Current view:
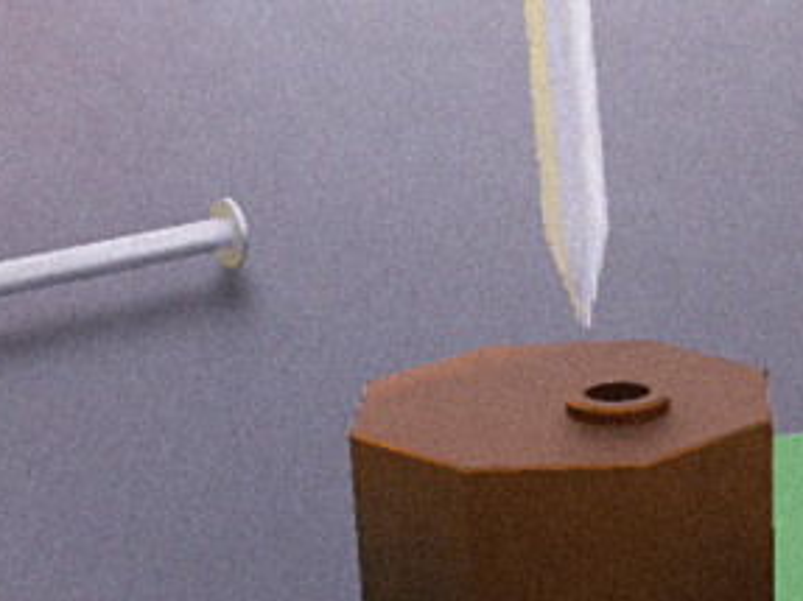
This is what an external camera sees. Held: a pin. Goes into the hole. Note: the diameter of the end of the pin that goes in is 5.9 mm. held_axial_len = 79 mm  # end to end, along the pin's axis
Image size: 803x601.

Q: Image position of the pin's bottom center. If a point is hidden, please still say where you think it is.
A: [585, 326]

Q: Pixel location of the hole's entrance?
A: [617, 391]

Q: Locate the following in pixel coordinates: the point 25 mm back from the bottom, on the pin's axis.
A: [560, 46]

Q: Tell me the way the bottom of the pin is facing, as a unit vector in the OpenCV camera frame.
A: [0.09, 0.99, 0.10]

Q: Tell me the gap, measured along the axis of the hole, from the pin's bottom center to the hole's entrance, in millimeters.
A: 6.1 mm

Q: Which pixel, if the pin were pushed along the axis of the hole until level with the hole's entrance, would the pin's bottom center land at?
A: [587, 391]

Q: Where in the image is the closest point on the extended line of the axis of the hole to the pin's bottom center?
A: [615, 327]

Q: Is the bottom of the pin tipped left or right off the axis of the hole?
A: Right

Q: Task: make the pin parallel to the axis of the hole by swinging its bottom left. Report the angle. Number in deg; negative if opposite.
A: +2.7

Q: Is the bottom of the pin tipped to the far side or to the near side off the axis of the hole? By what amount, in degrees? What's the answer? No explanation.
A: Near side, 17.4°

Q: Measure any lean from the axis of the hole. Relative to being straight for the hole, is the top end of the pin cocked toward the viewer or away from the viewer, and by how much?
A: Away from the viewer, 17.4°

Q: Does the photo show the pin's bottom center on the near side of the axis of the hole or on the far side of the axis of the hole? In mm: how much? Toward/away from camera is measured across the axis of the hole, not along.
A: Far side, 0.7 mm
